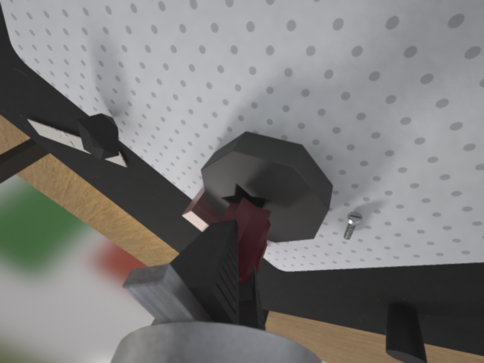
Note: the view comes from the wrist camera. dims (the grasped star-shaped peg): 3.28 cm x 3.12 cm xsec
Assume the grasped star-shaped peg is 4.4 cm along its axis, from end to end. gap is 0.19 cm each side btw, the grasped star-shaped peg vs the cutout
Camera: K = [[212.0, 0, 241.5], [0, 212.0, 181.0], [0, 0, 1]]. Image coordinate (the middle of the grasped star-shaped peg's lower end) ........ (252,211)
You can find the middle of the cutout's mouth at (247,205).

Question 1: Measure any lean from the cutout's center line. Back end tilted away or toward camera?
away
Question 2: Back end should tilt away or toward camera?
toward
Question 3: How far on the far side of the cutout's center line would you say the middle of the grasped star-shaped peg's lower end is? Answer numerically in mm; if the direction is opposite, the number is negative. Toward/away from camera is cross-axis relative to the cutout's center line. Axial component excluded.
-8.6
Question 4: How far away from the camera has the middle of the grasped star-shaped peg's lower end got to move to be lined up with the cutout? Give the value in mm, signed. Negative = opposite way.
+8.6
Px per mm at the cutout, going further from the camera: 0.7
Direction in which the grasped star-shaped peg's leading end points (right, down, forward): [0.41, -0.77, 0.49]
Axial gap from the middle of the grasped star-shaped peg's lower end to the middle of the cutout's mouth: 8.4 mm
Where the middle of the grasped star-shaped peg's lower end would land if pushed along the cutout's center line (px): (256,202)
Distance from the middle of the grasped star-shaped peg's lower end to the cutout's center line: 10.1 mm
